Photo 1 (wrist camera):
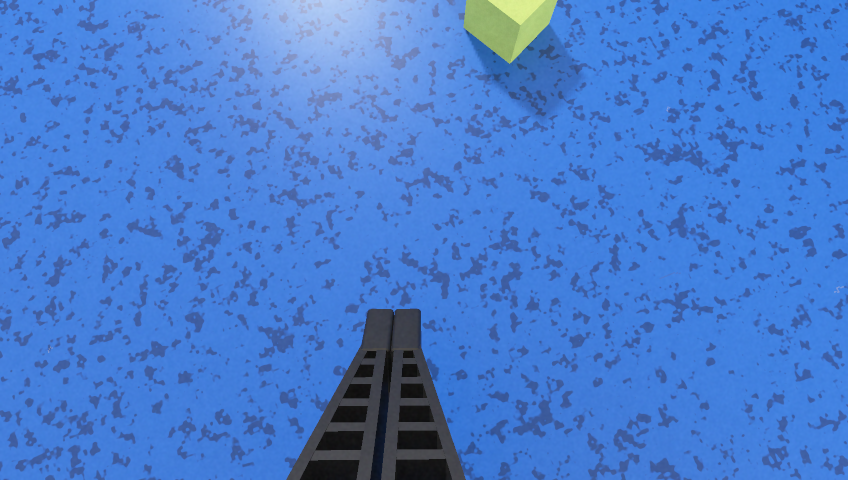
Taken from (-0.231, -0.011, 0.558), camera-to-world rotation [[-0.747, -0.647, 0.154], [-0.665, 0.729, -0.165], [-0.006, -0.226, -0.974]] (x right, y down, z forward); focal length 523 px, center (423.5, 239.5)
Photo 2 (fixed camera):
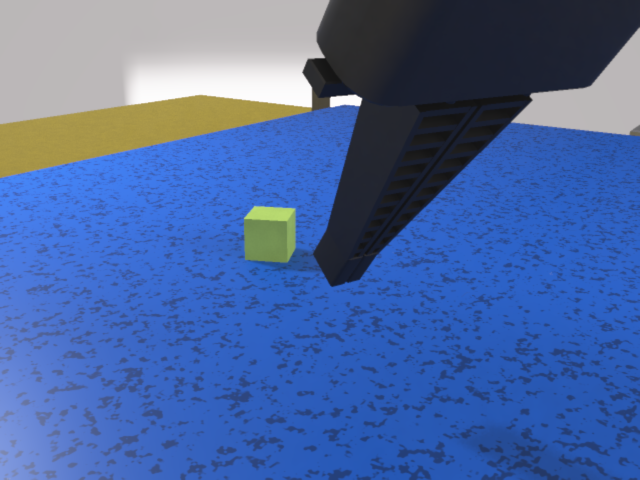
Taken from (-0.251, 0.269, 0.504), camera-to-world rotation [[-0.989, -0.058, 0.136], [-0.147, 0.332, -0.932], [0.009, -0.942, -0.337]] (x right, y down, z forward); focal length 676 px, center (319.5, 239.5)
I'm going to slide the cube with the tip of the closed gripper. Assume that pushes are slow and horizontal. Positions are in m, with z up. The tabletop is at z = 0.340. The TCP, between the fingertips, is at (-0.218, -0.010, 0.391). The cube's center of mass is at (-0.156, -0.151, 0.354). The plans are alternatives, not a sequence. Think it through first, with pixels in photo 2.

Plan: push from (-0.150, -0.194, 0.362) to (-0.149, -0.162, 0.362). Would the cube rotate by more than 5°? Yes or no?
Center of mass: (270, 233)
Path: (274, 204) to (263, 218)
Looking along the push, its line passes 0.007 m right of the center of mass.
Pushing on the right turns it counterclockwise.
Answer: Yes

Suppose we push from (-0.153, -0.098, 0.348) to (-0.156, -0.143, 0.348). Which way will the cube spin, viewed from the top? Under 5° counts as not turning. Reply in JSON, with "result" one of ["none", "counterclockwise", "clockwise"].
Center of mass: (270, 233)
Path: (246, 271) to (267, 246)
The line of the push goes through the center of mass.
That leaves almost no lever to turn it.
Answer: {"result": "none"}

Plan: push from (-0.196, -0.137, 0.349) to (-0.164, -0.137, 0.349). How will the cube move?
Center of mass: (270, 233)
Path: (325, 252) to (278, 249)
Looking along the push, its line passes 0.014 m left of the center of mass.
Pushing on the left turns it clockwise.
Answer: It slides, and turns clockwise by about 35° (seen from above).

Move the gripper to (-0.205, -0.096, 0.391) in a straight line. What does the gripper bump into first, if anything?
Path of the gripper's tip: (336, 266) to (332, 209)
Height above the table: 0.051 m to 0.051 m
Nothing is in the way.
Answer: Nothing

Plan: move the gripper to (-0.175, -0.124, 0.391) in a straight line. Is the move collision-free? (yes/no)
Path of the gripper's tip: (336, 266) to (290, 193)
Height above the table: 0.051 m to 0.051 m
Nothing is in the way.
Answer: yes

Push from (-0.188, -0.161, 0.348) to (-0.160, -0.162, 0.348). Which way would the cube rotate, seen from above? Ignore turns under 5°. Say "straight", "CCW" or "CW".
Center of mass: (270, 233)
Path: (319, 239) to (279, 237)
Looking along the push, its line passes 0.011 m right of the center of mass.
Pushing on the right turns it counterclockwise.
Answer: CCW
